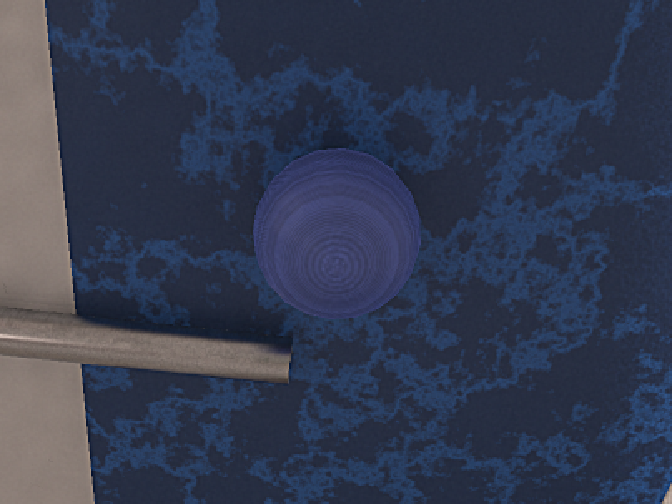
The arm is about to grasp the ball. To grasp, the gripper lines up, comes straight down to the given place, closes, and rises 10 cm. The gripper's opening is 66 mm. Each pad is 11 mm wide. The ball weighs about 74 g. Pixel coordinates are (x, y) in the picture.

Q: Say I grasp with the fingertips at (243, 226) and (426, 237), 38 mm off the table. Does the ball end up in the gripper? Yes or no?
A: Yes
